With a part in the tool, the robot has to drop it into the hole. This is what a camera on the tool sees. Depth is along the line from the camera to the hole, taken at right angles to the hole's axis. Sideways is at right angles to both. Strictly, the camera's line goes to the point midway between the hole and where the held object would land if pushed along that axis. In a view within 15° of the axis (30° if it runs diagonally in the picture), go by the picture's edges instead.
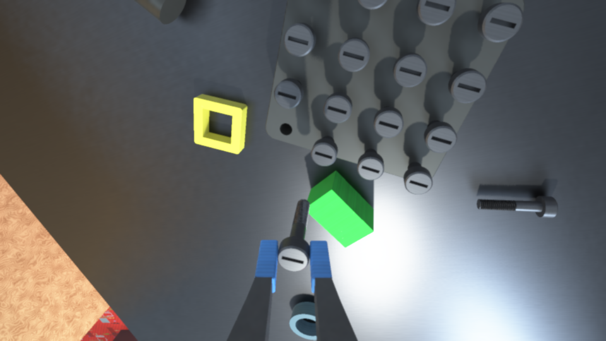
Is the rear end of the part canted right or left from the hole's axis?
right
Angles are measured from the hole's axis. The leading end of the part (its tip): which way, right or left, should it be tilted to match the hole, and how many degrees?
Right, 4°
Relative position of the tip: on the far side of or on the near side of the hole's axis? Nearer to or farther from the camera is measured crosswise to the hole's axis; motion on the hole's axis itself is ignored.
far side
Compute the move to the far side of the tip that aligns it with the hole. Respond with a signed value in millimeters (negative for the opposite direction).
-25.1
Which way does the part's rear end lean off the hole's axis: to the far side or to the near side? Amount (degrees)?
near side, 5°
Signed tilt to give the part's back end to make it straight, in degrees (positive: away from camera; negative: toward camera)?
+5°
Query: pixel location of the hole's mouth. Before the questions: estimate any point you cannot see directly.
(285, 129)
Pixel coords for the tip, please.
(303, 204)
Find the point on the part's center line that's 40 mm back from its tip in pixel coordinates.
(294, 249)
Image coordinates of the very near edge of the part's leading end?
(306, 199)
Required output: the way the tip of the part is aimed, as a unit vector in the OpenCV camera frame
[0.12, -0.44, 0.89]
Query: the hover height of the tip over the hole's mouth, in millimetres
30.5 mm
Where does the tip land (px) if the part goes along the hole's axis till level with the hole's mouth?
(312, 178)
